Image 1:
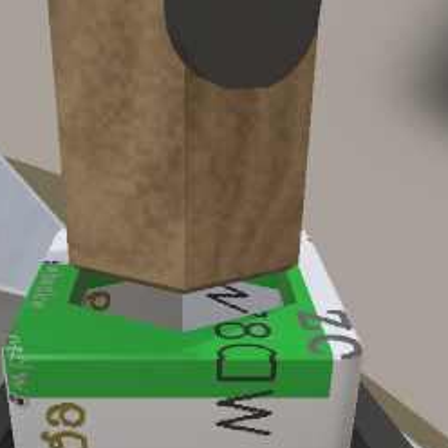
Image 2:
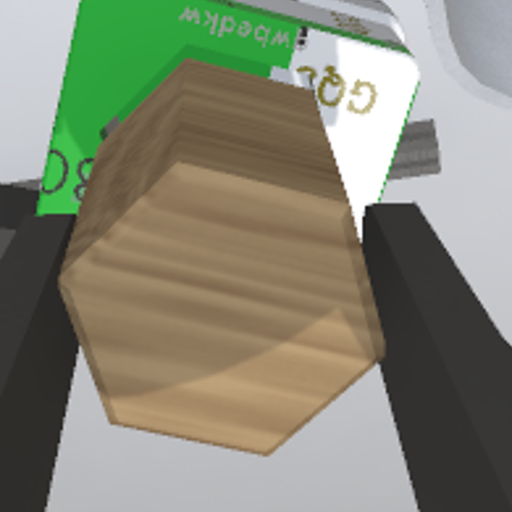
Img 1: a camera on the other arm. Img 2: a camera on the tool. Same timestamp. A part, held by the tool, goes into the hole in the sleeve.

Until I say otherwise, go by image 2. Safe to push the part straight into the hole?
Yes. It's lined up and straight, so slide it straight in.
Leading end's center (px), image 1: [183, 250]
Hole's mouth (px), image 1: [182, 277]
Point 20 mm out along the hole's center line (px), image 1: [182, 121]
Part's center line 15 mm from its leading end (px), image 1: [183, 131]
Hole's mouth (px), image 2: [221, 162]
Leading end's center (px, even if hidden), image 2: [221, 173]
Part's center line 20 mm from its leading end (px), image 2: [223, 236]
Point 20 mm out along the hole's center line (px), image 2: [222, 221]
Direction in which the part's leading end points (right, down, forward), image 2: [-0.03, -0.37, 0.93]
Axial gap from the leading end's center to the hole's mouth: 3.8 mm
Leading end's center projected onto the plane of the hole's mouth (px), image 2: [221, 163]
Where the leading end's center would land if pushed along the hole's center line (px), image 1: [183, 277]
